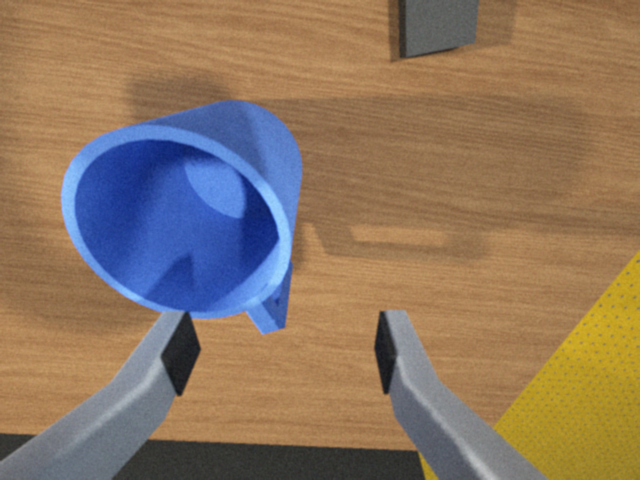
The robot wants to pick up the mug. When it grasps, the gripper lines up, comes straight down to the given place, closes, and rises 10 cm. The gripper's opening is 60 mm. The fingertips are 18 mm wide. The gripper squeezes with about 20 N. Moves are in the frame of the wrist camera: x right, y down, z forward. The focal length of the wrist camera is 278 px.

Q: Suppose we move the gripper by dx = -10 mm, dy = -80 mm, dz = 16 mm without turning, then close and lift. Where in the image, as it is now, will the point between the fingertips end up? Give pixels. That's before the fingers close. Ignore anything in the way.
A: [265, 113]

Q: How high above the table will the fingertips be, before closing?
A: 44 mm

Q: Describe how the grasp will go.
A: A finger hits the mug on the way in.

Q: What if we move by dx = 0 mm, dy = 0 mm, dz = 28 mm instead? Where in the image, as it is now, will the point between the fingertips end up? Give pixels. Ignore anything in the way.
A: [294, 309]

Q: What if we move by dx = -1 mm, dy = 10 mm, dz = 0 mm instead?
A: [282, 359]
